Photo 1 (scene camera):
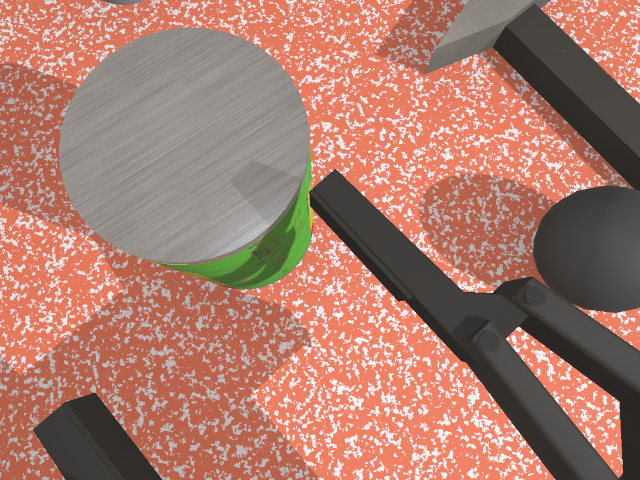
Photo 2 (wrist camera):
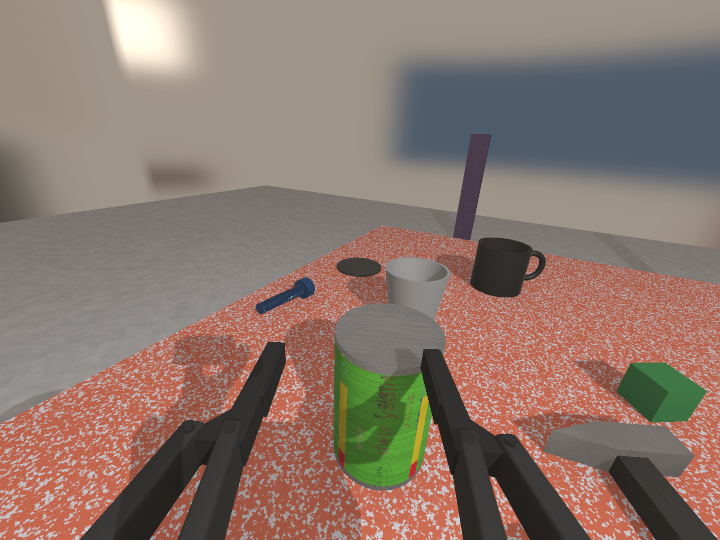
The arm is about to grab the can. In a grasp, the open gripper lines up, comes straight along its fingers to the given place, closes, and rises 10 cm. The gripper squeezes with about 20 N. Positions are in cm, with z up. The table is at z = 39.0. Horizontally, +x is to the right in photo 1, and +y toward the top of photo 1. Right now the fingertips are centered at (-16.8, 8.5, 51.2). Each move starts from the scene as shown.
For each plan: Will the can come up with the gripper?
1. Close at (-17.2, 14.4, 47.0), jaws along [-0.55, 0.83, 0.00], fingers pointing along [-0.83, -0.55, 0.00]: No
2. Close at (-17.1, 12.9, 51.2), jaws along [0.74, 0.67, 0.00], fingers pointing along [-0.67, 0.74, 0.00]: No
